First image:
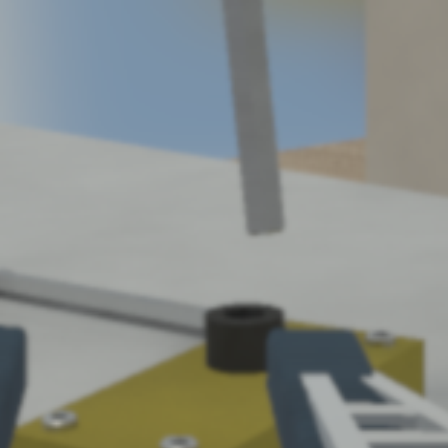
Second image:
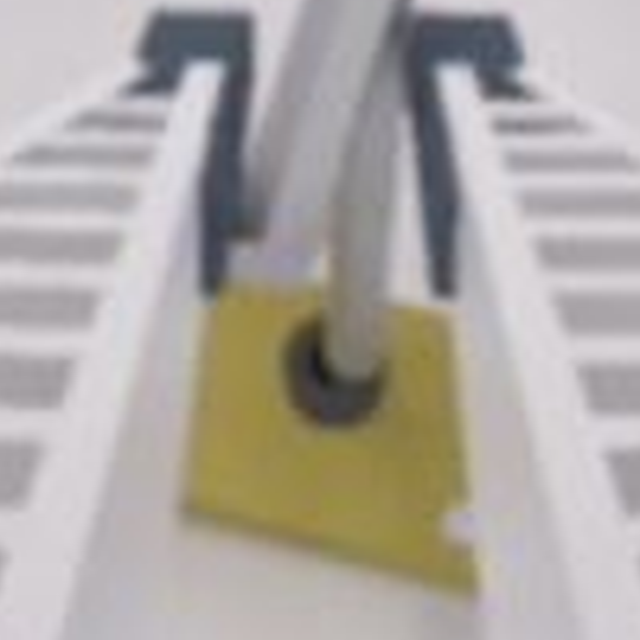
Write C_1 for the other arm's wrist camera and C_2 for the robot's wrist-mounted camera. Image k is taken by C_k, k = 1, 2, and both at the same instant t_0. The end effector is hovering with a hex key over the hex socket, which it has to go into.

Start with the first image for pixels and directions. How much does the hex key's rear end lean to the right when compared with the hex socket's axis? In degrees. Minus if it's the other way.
-5
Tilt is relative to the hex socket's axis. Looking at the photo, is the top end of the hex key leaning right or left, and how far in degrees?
Left, 5°
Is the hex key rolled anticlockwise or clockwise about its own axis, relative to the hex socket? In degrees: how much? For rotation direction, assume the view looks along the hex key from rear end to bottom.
0°
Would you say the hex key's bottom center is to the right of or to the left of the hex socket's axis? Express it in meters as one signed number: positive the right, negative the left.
0.0038
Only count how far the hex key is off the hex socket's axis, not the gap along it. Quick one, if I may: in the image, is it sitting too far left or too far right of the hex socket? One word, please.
right
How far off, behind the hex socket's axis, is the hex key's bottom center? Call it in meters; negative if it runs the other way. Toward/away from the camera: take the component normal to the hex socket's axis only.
0.0015
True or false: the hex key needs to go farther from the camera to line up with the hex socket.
False
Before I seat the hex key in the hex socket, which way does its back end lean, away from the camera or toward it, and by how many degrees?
Away from the camera, by 3 degrees.
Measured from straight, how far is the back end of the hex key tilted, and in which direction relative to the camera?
3°, away from the camera
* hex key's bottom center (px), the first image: [266, 231]
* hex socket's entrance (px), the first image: [244, 313]
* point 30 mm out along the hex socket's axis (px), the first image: [239, 128]
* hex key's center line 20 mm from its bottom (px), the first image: [253, 106]
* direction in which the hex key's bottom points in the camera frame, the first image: [0.12, 0.97, 0.21]
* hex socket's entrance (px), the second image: [334, 361]
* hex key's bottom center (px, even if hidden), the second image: [355, 354]
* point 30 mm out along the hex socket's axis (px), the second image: [330, 278]
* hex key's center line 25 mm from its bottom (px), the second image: [359, 260]
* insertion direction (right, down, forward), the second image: [0.02, 0.48, 0.88]
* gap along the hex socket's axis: 0.0131 m
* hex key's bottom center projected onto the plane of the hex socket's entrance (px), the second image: [355, 386]
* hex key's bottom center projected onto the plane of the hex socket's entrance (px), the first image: [267, 310]
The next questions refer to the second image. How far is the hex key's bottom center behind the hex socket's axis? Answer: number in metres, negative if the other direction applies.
-0.0033
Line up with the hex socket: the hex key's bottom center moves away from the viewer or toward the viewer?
away
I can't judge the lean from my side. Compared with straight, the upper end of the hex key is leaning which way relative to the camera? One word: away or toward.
away
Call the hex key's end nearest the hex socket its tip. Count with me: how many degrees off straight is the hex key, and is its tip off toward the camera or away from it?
5 degrees, toward the camera.
